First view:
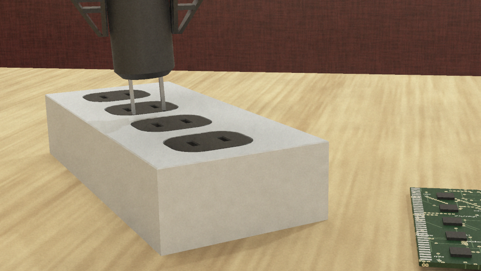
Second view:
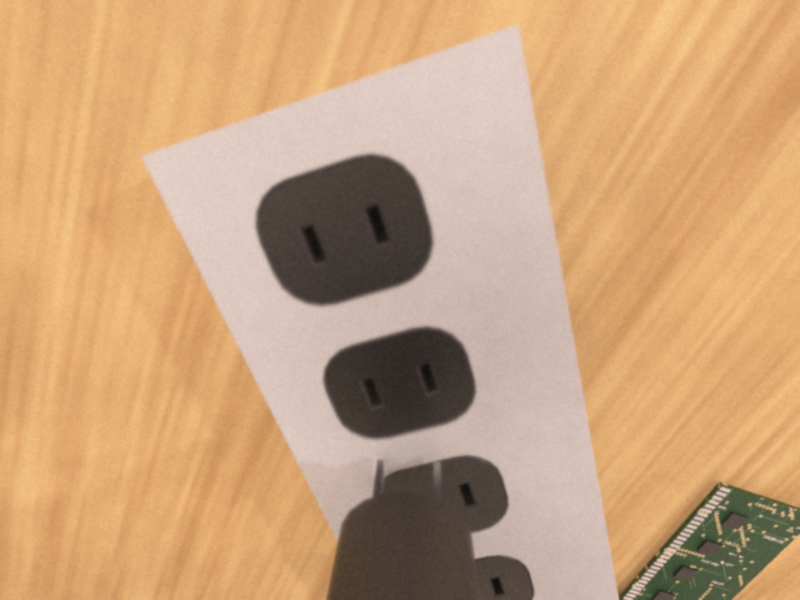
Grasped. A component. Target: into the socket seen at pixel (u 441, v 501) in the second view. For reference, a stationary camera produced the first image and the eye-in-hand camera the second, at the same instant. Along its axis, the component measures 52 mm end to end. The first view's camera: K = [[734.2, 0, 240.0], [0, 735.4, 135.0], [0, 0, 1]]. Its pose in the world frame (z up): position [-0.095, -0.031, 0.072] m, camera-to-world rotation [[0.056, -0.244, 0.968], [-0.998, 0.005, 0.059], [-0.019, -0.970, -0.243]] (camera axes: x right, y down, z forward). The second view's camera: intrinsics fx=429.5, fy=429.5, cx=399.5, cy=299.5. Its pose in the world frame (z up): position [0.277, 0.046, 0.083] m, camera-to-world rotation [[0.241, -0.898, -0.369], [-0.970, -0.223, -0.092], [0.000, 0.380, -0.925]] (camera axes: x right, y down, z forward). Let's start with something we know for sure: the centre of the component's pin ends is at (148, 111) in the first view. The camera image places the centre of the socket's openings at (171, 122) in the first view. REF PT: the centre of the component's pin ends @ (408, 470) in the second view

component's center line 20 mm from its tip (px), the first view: (144, 64)
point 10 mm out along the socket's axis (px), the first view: (170, 98)
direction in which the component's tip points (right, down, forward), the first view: [0.07, 0.96, 0.26]
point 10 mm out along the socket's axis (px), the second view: (445, 537)
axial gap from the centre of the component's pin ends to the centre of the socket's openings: 3 mm
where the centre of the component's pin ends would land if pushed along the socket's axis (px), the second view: (408, 461)
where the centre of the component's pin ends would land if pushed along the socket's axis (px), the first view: (149, 117)

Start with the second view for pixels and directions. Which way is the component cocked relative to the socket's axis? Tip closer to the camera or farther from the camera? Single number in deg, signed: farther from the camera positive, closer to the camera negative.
-0.2

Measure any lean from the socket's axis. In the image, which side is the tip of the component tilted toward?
Right

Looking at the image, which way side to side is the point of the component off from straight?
Right

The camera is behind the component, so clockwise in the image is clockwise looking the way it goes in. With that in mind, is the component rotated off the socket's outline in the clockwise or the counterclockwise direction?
It's rotated off in the clockwise direction.

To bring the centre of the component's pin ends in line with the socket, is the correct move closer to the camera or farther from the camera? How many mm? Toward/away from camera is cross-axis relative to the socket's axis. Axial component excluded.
13 mm farther

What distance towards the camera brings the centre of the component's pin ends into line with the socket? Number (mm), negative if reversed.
-13

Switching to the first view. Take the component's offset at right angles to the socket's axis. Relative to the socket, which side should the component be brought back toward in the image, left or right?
Right
